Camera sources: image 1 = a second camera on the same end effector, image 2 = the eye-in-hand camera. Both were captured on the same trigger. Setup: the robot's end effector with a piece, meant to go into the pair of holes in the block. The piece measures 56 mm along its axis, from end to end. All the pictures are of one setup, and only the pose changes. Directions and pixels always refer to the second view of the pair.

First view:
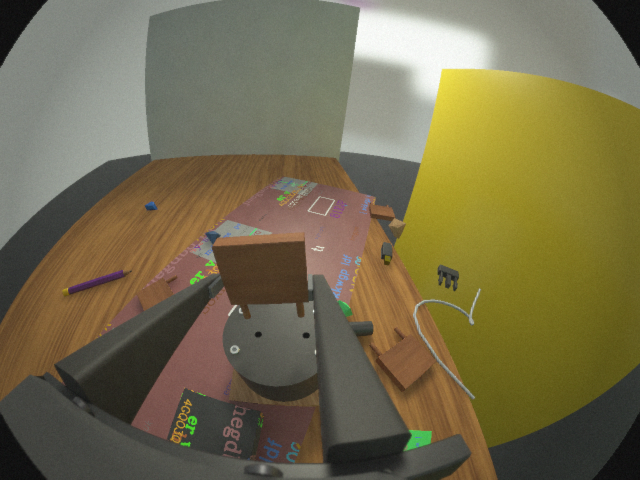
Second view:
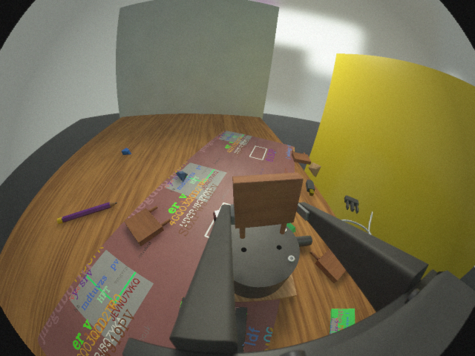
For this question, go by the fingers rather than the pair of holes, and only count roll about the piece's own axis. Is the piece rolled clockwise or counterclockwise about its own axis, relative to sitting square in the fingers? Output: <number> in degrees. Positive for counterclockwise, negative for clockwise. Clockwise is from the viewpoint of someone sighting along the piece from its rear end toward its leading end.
+2
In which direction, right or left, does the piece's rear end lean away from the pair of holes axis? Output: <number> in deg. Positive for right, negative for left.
-5
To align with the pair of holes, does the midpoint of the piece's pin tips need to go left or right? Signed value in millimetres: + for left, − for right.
-2
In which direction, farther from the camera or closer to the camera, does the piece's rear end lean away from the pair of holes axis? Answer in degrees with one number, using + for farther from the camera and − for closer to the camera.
+5
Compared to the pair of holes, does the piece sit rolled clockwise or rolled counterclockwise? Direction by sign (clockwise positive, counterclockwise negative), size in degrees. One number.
-2

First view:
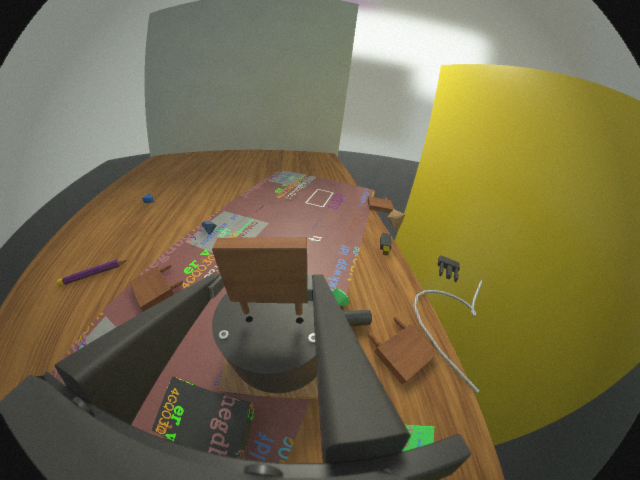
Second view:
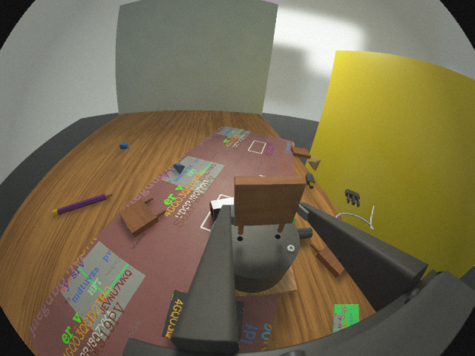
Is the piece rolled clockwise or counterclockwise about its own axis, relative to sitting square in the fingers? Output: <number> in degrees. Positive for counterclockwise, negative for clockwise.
0
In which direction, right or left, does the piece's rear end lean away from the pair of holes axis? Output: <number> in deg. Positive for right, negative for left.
0
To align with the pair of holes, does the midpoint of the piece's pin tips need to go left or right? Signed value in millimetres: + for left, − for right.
0
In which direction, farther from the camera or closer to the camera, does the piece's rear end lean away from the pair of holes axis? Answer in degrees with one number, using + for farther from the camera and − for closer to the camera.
0
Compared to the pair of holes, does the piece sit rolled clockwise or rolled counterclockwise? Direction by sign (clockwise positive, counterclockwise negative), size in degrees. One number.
0
